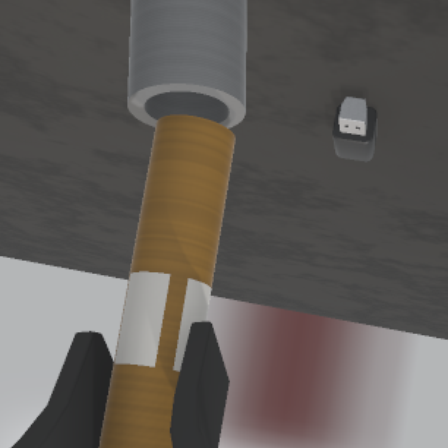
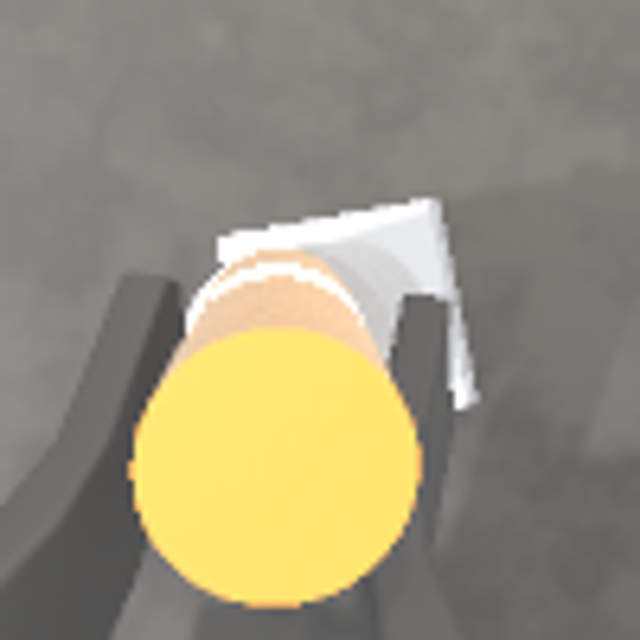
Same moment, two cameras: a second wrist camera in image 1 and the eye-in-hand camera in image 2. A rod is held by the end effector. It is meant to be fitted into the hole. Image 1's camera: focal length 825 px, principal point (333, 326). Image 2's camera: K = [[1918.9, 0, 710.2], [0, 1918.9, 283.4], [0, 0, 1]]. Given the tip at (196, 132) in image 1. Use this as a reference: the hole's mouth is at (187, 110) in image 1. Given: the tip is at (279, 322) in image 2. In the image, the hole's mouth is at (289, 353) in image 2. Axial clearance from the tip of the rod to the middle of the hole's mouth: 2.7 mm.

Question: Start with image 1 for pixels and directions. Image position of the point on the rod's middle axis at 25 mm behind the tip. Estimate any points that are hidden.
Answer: (172, 270)
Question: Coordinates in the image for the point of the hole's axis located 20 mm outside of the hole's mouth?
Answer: (184, 222)
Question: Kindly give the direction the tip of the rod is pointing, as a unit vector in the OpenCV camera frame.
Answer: [0.13, -0.98, 0.17]
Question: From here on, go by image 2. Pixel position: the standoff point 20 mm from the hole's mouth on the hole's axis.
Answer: (256, 371)
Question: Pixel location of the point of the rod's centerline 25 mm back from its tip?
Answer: (279, 348)
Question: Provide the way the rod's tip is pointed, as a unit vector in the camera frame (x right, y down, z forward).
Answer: [-0.22, -0.06, 0.97]
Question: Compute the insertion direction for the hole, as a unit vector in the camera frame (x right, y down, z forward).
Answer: [-0.08, -0.04, 1.00]
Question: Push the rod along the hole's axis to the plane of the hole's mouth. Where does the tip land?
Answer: (283, 320)
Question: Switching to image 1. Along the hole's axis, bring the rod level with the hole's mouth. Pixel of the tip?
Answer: (196, 117)
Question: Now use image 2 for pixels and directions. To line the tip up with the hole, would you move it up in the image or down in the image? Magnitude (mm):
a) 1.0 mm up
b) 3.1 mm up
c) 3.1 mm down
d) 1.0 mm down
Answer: c
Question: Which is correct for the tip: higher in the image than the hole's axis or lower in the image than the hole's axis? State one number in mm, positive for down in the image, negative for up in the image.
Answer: -3.1
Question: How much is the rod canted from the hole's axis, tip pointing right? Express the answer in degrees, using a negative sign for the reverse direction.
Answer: -8
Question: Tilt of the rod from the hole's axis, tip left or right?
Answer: Left
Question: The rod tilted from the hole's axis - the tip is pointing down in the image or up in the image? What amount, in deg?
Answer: 1 deg up
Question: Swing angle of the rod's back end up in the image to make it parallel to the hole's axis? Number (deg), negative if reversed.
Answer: 1
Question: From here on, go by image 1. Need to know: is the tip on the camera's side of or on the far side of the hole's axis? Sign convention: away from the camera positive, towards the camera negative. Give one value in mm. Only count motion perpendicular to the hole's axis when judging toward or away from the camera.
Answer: 2.7
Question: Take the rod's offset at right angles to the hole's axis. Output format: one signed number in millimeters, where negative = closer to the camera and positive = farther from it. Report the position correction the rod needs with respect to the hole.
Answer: -2.7
